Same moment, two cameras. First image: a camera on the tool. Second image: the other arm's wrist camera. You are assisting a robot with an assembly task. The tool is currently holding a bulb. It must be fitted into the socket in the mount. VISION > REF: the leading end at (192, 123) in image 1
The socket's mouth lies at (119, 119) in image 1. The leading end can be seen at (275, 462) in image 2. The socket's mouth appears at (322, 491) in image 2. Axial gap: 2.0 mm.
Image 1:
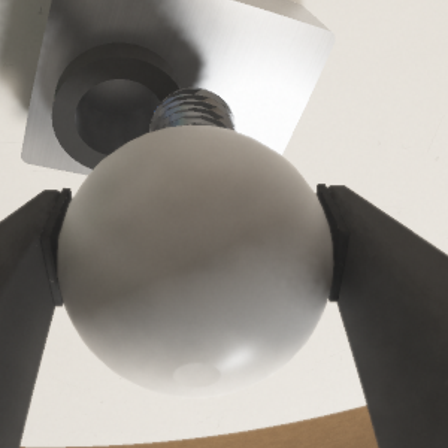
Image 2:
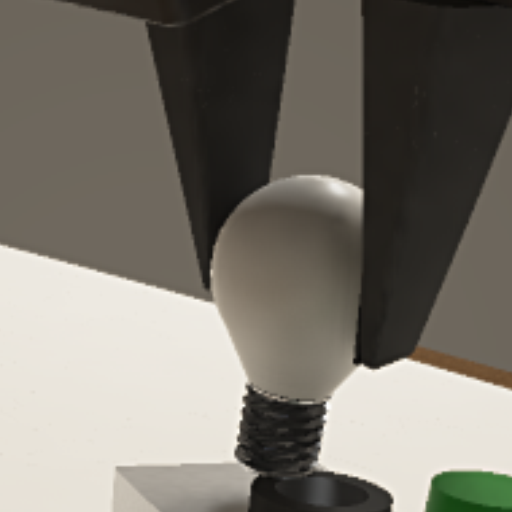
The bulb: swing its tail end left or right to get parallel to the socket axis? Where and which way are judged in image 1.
right
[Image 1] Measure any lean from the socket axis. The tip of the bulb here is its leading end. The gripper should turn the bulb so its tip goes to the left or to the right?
So the tip goes to the left.
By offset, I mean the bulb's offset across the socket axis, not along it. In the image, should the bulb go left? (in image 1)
Yes
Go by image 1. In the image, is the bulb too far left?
No
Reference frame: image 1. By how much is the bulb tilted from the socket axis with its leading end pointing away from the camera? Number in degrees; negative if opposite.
4
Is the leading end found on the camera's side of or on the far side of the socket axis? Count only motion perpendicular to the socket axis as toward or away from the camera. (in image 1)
far side
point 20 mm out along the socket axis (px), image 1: (121, 157)
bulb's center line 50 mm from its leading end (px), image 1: (194, 233)
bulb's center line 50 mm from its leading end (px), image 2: (304, 304)
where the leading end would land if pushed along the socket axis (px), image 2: (274, 468)
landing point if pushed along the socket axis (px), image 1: (191, 120)
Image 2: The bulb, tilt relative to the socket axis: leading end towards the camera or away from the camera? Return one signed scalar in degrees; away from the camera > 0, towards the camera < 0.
8
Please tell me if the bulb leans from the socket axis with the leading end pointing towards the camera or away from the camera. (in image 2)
away
